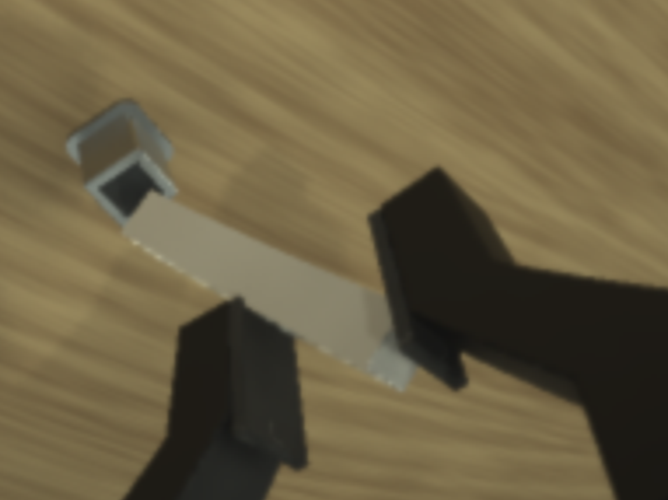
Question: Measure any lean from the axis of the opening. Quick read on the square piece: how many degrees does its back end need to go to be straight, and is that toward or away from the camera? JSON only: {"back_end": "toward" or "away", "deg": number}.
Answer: {"back_end": "away", "deg": 10.1}
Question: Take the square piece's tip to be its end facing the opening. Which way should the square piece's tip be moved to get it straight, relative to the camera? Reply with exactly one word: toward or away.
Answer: toward
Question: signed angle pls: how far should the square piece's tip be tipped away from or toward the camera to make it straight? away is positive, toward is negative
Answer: -10.1°
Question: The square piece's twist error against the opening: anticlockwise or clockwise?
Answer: The twist error is anticlockwise.
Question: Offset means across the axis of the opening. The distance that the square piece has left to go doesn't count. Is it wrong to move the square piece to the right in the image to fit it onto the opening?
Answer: Yes
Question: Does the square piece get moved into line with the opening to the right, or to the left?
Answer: left
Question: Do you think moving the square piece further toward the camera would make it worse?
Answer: Yes
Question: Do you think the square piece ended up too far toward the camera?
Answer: Yes
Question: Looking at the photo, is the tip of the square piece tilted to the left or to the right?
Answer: To the left.
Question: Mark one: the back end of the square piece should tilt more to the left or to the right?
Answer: left
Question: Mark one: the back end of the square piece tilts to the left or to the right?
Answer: right
